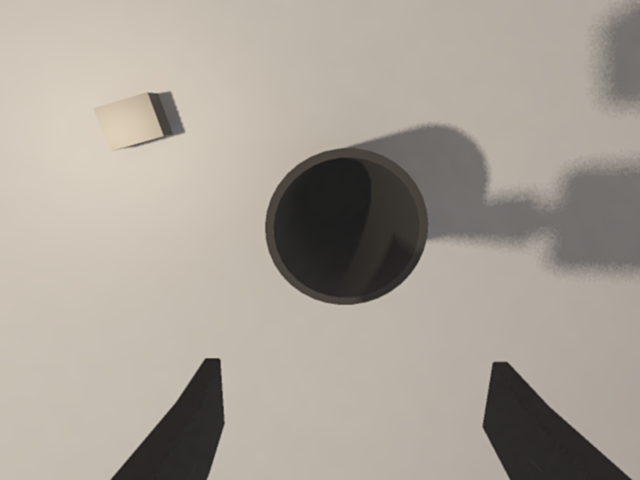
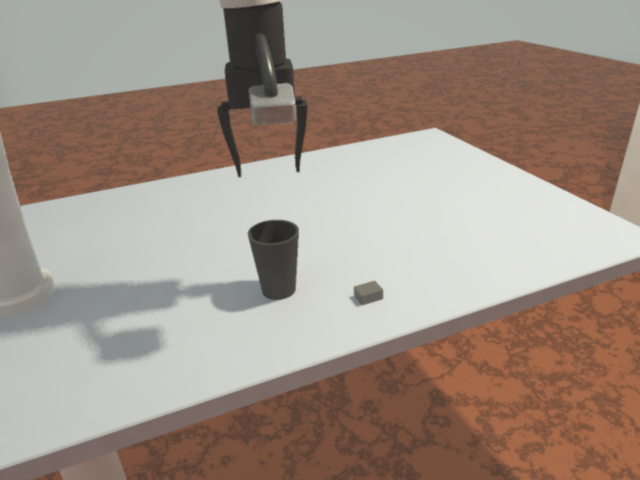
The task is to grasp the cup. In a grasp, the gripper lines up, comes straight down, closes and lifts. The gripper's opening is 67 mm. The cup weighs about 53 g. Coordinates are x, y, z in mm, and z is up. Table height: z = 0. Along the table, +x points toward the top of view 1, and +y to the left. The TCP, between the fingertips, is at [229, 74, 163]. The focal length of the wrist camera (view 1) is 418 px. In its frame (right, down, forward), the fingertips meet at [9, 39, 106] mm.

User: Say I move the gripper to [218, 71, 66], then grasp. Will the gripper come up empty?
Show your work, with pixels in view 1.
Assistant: Open fingertips: [276, 281] and [415, 283]
Their height above the table: 66 mm
Way in: clear.
The fingers overlap it by 24 mm from their tips.
They meet a corner or a slope.
That's too steep for friction to hold.
Answer: Yes.

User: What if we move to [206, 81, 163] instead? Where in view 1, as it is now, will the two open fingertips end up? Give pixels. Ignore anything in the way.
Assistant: [204, 464] and [452, 466]
